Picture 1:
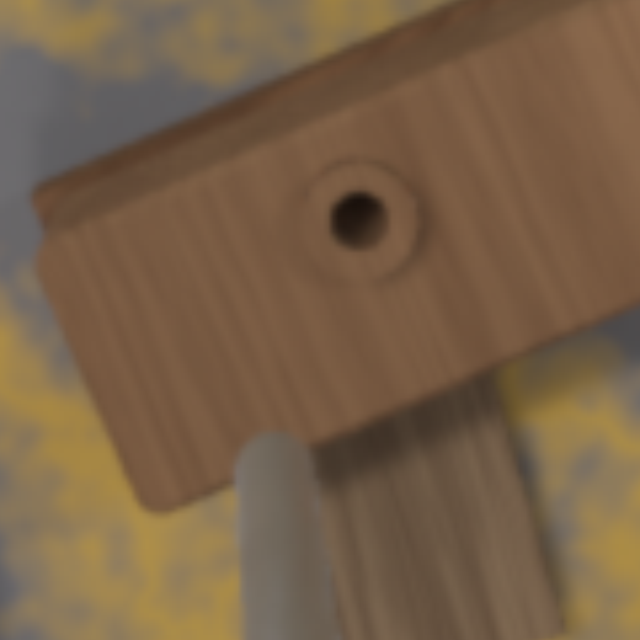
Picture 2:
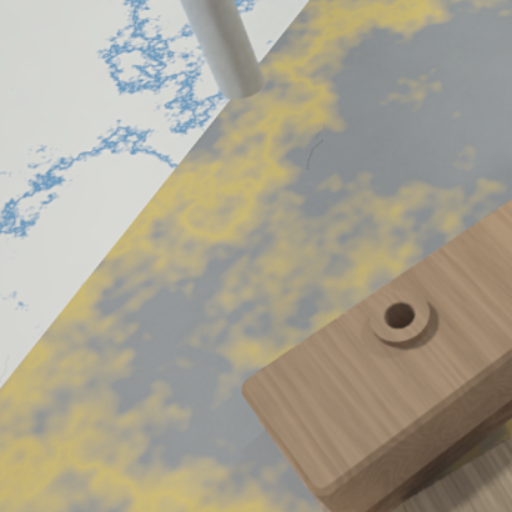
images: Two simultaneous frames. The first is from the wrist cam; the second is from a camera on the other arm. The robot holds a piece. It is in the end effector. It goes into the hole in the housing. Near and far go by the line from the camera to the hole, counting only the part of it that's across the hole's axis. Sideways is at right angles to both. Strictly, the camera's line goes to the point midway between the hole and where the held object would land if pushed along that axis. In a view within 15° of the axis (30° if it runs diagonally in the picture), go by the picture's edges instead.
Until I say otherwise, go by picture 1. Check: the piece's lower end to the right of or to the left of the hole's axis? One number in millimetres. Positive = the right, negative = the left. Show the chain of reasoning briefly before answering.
Tip at (274, 471), hole at (359, 222)
Gap along the axis ≈ 82.7 mm
Pushed straight in, it lands at (287, 222)
Its miss has a component of 71.9 px to the left
Scale that way ≈ 7.51 px/mm
Offset = 71.9 / 7.51 = 9.6 mm
Answer: -9.6
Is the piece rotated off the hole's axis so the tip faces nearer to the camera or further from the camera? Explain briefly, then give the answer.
If it were straight, the piece would be seen about 22° from end-on
It's seen about 18° from end-on
Its tail end leans 22 - 18 = 4° nearer to the camera, so its tip points further from the camera
Answer: further
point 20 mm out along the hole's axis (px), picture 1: (361, 268)
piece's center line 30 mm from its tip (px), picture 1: (287, 593)
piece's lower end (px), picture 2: (241, 84)
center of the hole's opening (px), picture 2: (399, 315)
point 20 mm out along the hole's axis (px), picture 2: (381, 272)
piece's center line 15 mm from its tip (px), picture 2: (209, 5)
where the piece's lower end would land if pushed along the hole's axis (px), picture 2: (363, 325)
